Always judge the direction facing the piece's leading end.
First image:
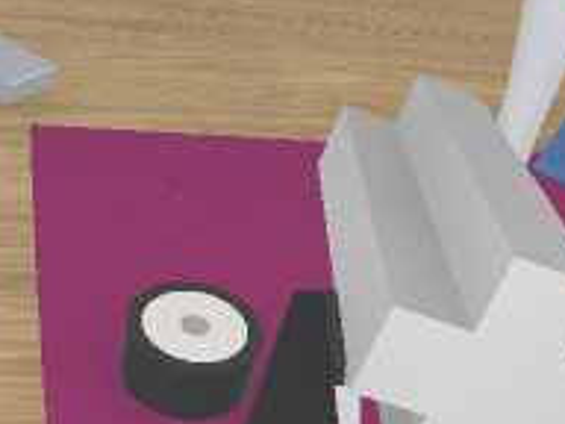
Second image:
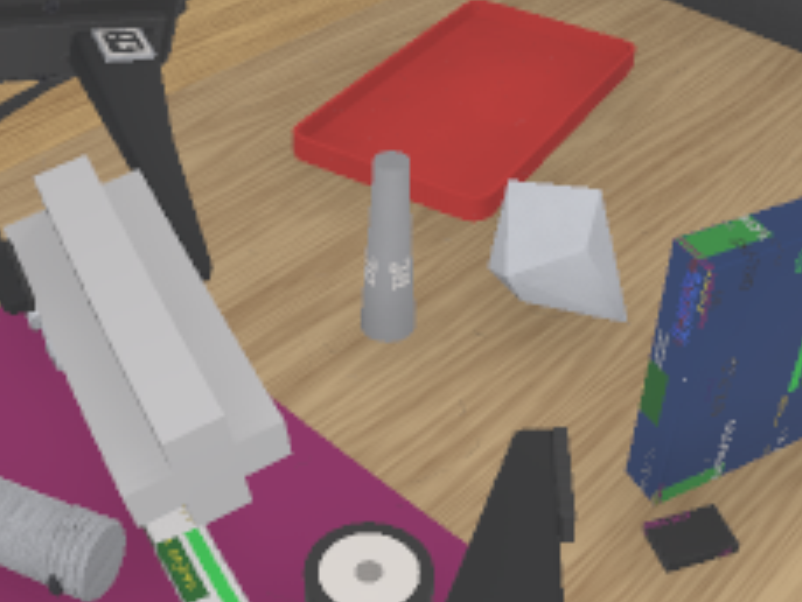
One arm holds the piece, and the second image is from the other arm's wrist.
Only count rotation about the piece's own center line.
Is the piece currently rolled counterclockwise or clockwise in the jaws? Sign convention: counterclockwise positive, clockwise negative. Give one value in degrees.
21
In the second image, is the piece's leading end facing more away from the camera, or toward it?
Toward
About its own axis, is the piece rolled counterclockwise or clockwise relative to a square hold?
Counterclockwise
